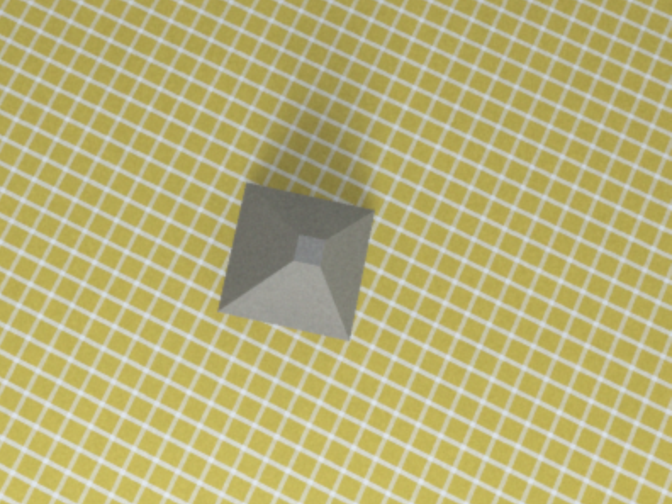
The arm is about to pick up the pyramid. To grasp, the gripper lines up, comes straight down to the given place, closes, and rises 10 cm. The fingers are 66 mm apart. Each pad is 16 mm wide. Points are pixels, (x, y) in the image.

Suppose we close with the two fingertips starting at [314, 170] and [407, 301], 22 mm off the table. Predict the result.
It slips out as the fingers close.
